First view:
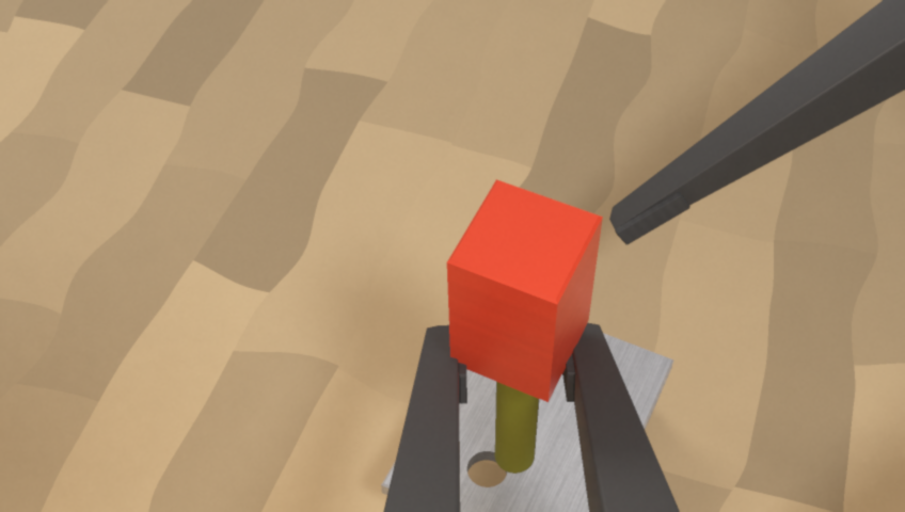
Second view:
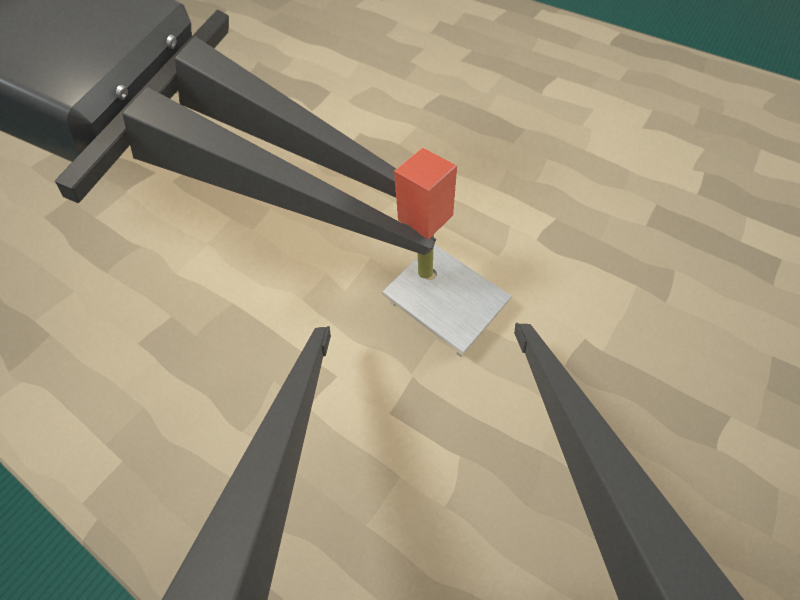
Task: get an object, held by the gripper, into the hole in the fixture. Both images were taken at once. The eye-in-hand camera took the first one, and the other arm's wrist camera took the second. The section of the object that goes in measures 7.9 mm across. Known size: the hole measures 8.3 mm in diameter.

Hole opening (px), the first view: (487, 469)
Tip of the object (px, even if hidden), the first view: (514, 456)
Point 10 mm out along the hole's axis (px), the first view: (488, 444)
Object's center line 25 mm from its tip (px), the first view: (517, 392)
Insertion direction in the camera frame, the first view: [0.00, 0.63, 0.78]
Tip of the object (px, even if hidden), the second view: (425, 273)
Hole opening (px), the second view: (429, 273)
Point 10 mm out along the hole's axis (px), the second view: (430, 263)
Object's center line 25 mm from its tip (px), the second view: (425, 242)
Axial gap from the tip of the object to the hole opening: 7.8 mm
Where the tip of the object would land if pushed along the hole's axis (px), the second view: (424, 280)
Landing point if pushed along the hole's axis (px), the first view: (512, 475)

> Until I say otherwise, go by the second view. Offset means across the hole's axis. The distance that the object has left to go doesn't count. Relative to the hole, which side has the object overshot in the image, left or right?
Left

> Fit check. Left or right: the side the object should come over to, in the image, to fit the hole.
Right

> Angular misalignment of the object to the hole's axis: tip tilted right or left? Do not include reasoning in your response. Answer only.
Right

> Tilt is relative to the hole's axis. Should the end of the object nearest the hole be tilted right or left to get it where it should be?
left

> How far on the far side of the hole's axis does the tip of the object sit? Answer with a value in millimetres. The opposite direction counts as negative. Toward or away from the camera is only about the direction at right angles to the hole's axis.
-4.8

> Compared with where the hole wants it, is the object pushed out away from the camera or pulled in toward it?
Pulled in

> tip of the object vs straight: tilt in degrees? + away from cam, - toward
-2°
